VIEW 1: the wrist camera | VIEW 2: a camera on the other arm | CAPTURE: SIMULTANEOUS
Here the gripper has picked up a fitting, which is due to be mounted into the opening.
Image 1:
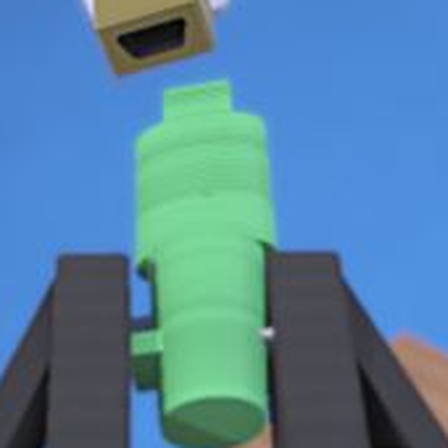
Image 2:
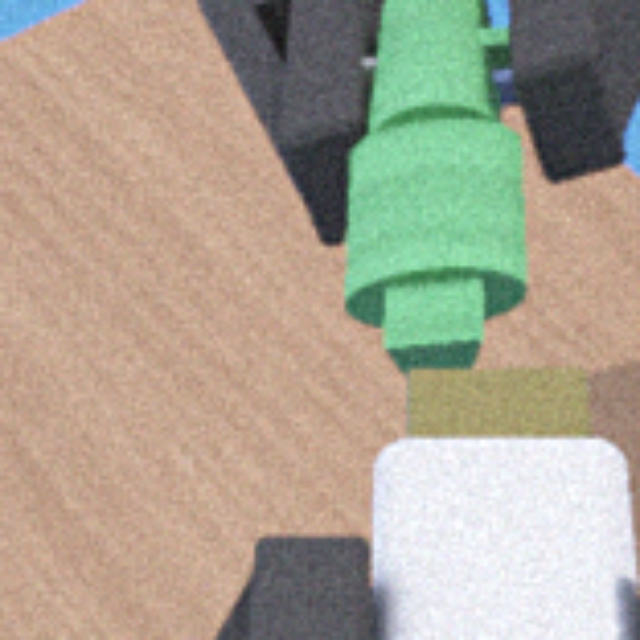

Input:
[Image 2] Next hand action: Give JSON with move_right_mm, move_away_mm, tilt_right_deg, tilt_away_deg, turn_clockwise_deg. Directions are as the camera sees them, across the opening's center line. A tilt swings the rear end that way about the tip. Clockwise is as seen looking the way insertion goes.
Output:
{"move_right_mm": 3.0, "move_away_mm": -1.7, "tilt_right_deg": 0, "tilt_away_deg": 1, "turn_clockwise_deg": -7}
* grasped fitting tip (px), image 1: (198, 95)
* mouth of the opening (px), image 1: (154, 40)
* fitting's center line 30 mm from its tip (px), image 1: (209, 356)
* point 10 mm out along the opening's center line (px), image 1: (156, 111)
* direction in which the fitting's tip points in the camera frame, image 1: [0.00, -0.70, 0.71]
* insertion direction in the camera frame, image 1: [-0.01, -0.70, 0.71]
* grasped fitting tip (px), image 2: (435, 358)
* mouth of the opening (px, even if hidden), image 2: (495, 409)
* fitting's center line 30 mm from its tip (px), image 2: (436, 65)
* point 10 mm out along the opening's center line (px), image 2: (491, 295)
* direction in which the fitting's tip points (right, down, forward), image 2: [-0.01, 0.71, -0.70]
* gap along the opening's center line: 7 mm
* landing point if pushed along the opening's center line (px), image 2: (436, 437)
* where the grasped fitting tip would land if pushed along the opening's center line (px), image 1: (195, 47)
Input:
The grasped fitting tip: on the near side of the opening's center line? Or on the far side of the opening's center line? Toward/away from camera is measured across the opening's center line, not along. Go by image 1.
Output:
far side
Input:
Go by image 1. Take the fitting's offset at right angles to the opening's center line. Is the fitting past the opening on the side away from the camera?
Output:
Yes
